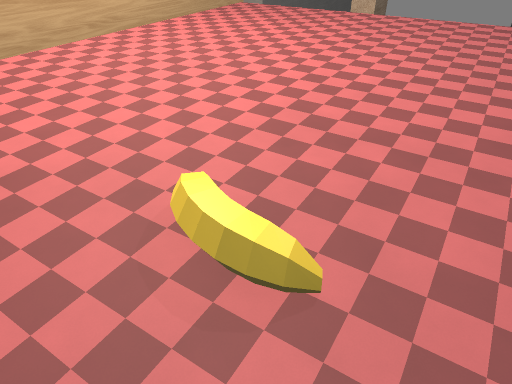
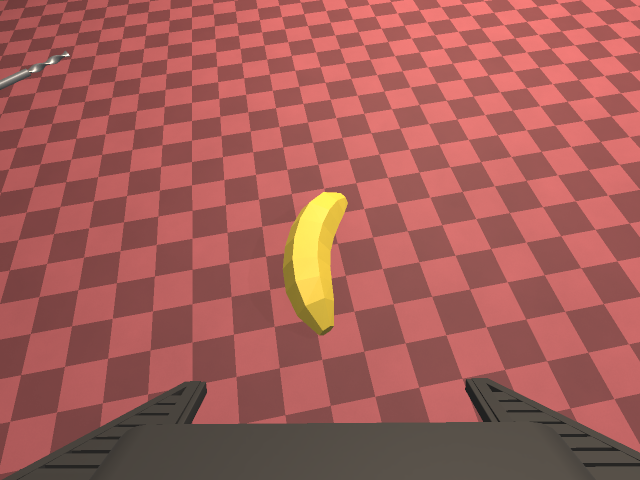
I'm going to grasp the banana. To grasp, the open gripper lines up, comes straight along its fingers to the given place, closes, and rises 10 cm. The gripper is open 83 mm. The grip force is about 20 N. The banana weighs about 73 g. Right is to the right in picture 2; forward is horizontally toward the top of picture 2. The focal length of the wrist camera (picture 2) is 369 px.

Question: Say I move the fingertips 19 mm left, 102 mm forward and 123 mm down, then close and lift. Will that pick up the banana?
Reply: Yes

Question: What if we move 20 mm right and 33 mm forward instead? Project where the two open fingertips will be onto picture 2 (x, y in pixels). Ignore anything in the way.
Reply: (273, 292) and (501, 288)
